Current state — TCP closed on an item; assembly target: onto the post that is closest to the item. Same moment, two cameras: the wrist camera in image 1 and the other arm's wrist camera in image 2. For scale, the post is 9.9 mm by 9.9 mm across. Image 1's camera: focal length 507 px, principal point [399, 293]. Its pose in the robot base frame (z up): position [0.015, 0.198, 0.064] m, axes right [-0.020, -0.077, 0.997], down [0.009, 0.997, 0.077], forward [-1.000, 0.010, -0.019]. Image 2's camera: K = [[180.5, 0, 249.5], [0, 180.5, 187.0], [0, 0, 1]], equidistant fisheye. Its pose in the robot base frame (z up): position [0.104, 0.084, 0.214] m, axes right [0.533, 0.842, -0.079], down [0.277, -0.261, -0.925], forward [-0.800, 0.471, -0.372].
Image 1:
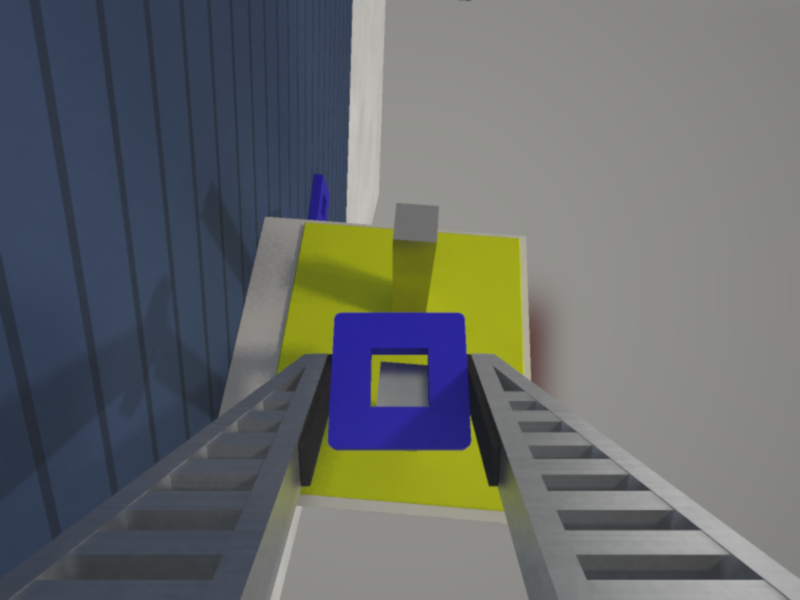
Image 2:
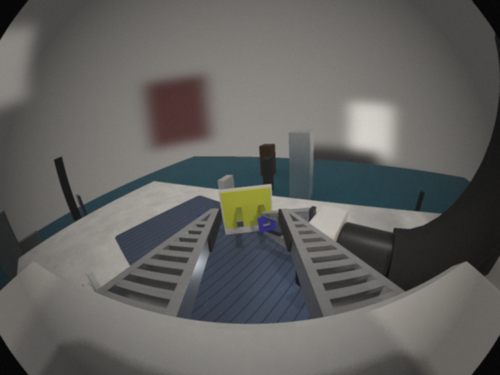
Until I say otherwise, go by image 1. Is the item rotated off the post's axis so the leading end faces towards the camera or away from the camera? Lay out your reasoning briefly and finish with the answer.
If it were straight, the item would be seen about 16° from end-on
It's seen about 13° from end-on
Its back end leans 16 - 13 = 3° towards the camera, so its leading end points away from the camera
Final answer: away

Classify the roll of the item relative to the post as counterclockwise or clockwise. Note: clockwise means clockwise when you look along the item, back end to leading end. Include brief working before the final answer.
Across its leading end, its midline runs from [334, 382] to [464, 382]
Matched to the post, that would run from [334, 377] to [465, 387]
So it's rolled about 4° counterclockwise
Final answer: counterclockwise

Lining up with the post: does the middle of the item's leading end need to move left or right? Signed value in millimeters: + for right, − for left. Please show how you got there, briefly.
Leading end at [399, 382], post at [403, 387]
Gap along the axis ≈ 3.5 mm
Pushed straight on, it lands at [399, 387]
Its miss has a component of 4.5 px left
Scale that way ≈ 5.13 px/mm
Offset = 4.5 / 5.13 = 0.9 mm
Final answer: +0.9
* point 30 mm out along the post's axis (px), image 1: [408, 331]
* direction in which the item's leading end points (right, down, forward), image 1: [0.00, 0.39, 0.92]
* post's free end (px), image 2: [265, 221]
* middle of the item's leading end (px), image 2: [266, 222]
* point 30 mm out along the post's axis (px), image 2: [269, 232]
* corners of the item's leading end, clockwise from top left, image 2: [257, 217], [273, 214], [274, 227], [259, 231]
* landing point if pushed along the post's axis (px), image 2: [265, 221]

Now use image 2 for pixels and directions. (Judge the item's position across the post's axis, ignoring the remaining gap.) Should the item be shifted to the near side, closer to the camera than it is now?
Yes

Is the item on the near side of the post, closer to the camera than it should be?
No
